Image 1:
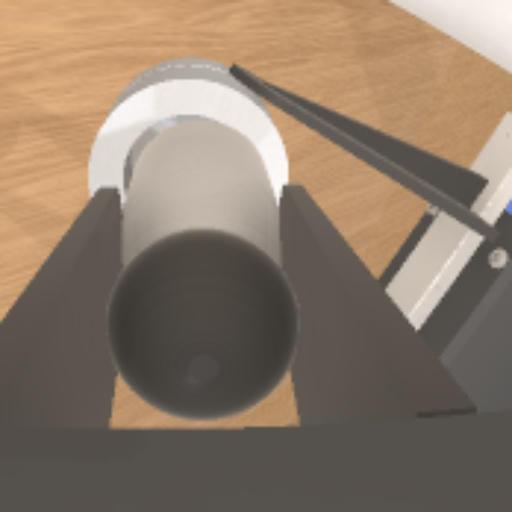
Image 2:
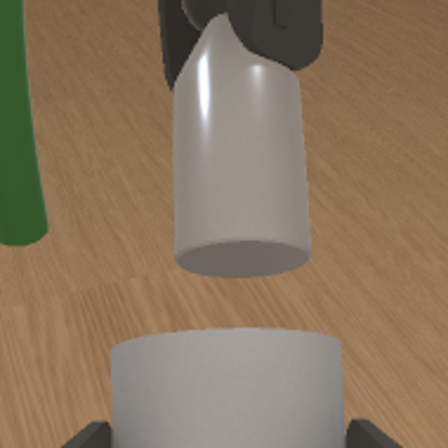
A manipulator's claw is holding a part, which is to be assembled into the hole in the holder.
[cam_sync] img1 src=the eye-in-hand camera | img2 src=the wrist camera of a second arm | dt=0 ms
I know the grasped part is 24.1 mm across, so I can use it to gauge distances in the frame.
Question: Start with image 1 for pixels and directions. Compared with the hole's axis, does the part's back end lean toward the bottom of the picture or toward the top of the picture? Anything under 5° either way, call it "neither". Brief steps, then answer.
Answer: Leading end at x=200, y=186
50 mm back along its center line: x=202, y=294
If it were straight, that would be at x=202, y=294
The difference has a component of 0.2 px toward the top of the picture
At about 7.63 px/mm, that's 0.2 / 7.63 = 0.0 mm
Its back end leans asin(0.0 / 50) = 0° that way
Final answer: neither

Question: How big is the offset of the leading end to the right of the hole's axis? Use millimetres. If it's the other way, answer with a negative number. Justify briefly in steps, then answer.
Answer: Leading end at x=200, y=186, hole at x=188, y=178
Gap along the axis ≈ 15.5 mm
Pushed straight in, it lands at x=199, y=165
Its miss has a component of 11.6 px to the right
Scale that way ≈ 5.16 px/mm
Offset = 11.6 / 5.16 = 2.2 mm
Final answer: 2.2

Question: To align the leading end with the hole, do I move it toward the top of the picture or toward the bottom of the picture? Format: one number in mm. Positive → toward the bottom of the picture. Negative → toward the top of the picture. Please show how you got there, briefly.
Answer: Leading end at x=200, y=186, hole at x=188, y=178
Gap along the axis ≈ 15.5 mm
Pushed straight in, it lands at x=199, y=165
Its miss has a component of 13.3 px toward the top of the picture
Scale that way ≈ 5.0 px/mm
Offset = 13.3 / 5.0 = 2.7 mm
Final answer: 2.7
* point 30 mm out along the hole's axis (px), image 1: x=186, y=226
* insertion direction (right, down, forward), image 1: [-0.02, -0.18, 0.98]
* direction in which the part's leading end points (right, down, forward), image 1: [-0.02, -0.18, 0.98]
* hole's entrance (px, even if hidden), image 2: x=226, y=349
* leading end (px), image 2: x=243, y=261
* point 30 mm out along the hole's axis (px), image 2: x=221, y=186
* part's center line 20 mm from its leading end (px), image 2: x=239, y=157
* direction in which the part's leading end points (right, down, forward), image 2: [0.03, 0.99, -0.15]
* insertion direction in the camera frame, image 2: [0.03, 0.99, -0.15]
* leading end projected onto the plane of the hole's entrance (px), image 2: x=246, y=348

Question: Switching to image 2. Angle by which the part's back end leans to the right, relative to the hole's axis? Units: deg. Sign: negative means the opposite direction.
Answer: 0

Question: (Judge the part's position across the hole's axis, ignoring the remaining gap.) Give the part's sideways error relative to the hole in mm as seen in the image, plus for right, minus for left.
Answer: +3.5 mm
